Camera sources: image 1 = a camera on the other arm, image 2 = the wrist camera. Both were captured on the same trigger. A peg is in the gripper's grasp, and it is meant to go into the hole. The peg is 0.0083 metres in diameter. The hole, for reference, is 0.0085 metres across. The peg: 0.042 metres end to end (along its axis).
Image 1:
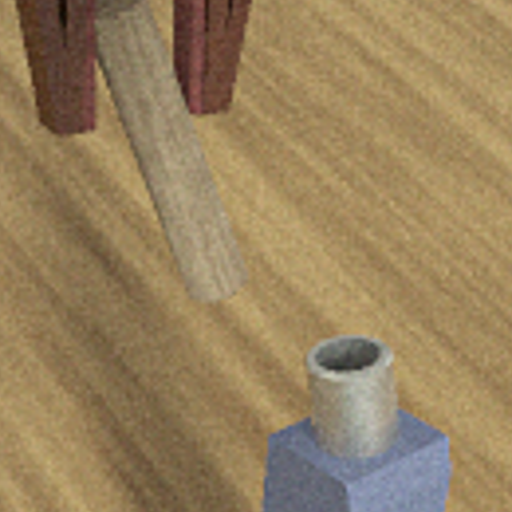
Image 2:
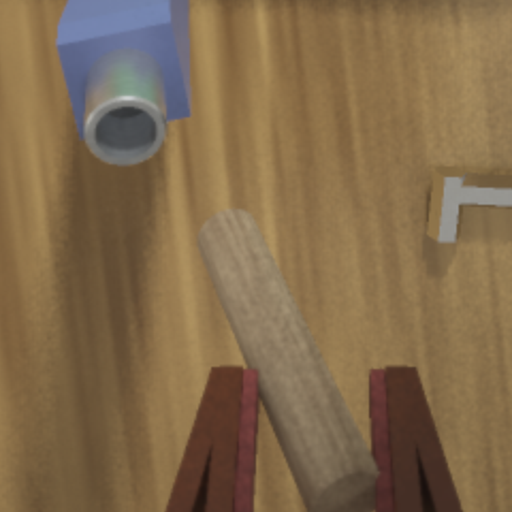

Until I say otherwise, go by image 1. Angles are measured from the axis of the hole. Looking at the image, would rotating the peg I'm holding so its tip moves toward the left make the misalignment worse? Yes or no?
No
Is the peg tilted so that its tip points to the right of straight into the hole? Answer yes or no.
yes
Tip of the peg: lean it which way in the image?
Left
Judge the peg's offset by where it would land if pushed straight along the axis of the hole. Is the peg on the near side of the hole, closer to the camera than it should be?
No
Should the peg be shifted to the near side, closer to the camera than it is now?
Yes
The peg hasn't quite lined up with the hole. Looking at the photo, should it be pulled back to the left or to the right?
It should be pulled back to the right.
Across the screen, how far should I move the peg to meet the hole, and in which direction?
15.5 mm to the right
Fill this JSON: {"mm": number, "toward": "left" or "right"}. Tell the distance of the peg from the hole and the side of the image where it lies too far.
{"mm": 15.5, "toward": "left"}
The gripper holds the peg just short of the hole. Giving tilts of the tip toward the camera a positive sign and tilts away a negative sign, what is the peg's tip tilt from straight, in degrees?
-6°
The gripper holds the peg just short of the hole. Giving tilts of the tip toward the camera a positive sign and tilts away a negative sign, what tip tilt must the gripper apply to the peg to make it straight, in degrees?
+6°
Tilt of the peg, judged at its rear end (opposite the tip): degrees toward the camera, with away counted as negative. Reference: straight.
6°
